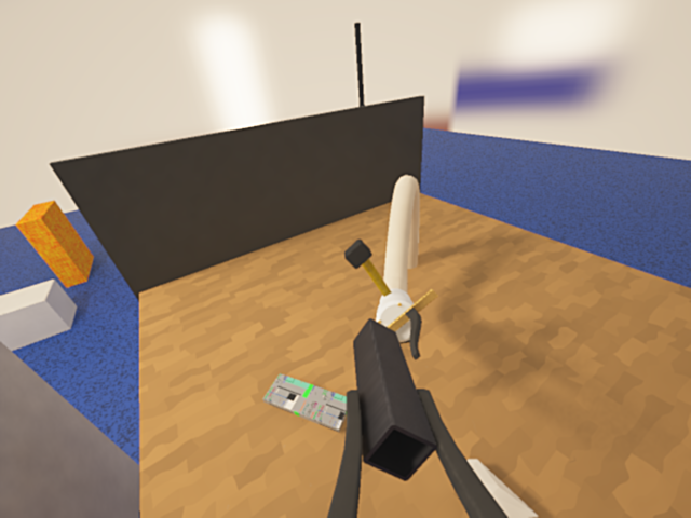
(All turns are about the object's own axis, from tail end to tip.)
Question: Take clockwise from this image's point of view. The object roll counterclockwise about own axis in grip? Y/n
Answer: no

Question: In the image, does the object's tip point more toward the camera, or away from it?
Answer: away
